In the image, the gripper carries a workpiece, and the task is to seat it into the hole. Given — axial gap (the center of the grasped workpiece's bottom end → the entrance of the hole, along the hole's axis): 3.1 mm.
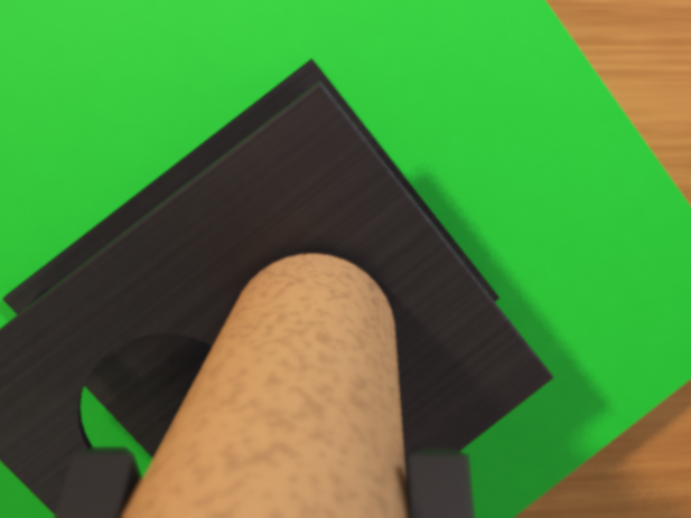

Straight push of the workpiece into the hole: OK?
Not yet. Swing the workpiece's tail end 7 deg to the right and 4 deg further from the camera, pivoting on its tip. Move the workpiece 19 mm to the left and 14 mm further from the camera. Then push it straight in.
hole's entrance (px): (163, 411)
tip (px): (312, 335)
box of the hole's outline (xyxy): [78, 333, 247, 487]
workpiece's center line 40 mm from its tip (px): (277, 500)
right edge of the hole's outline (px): (246, 415)
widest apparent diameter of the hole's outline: 170 px
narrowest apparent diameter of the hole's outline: 153 px
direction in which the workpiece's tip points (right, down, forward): [0.00, -0.06, 1.00]
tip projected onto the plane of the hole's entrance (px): (311, 325)
